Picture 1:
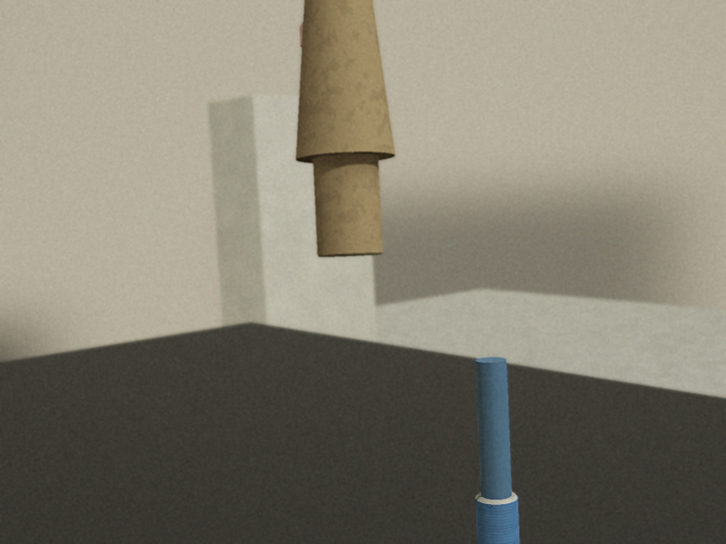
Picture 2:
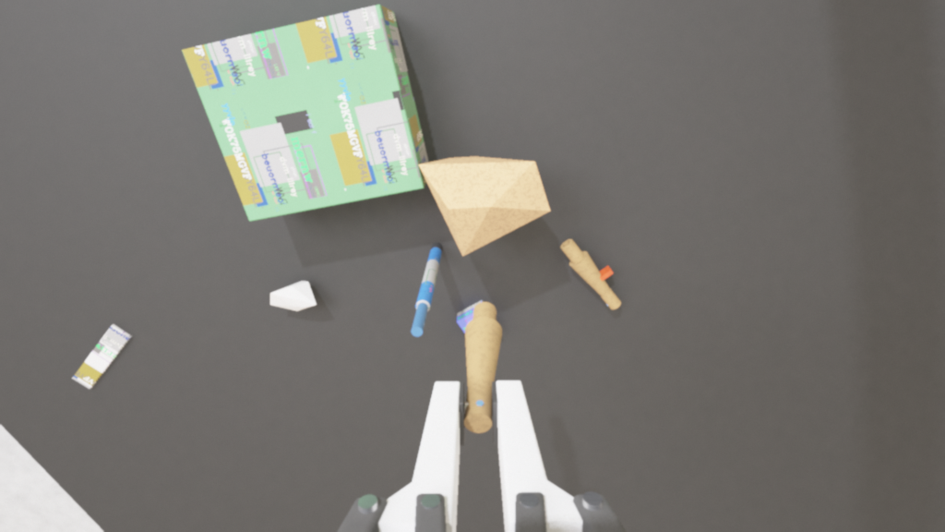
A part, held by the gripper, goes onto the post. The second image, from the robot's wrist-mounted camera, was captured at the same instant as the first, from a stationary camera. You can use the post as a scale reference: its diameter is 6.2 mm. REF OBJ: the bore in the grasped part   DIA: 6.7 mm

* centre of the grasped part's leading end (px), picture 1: (350, 255)
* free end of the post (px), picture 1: (491, 359)
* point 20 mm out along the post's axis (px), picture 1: (487, 261)
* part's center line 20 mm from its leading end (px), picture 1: (344, 134)
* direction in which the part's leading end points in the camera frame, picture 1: [0.05, 1.00, -0.01]
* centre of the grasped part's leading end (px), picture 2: (484, 311)
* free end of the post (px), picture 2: (416, 331)
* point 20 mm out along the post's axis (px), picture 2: (412, 352)
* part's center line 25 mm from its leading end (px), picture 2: (482, 344)
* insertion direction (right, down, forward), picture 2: [0.02, -0.39, 0.92]
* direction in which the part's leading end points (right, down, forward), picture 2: [0.06, -0.49, 0.87]
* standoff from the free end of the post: 25.8 mm
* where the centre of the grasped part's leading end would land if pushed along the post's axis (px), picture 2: (484, 287)
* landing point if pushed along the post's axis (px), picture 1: (358, 409)

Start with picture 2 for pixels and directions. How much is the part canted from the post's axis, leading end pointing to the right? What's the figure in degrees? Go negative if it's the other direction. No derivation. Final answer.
1

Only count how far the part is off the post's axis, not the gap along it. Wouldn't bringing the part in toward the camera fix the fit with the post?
No

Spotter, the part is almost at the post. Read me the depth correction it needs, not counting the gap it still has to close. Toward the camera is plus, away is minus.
-31.7 mm

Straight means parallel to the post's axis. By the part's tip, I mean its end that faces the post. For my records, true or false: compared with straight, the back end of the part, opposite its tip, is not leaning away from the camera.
False

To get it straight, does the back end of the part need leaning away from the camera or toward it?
Toward the camera
